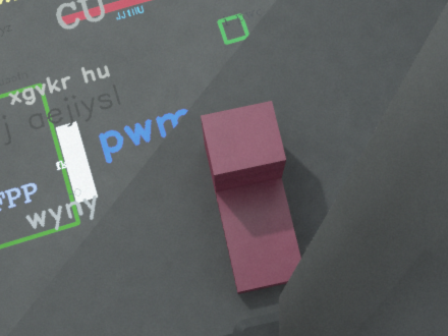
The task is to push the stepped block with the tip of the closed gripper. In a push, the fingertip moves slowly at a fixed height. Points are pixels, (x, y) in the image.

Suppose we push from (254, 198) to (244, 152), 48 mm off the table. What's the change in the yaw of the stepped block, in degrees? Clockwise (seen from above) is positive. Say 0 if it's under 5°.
0

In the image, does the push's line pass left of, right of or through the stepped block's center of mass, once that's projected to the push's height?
Through it

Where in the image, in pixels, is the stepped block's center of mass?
(247, 176)

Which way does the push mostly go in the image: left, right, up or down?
up
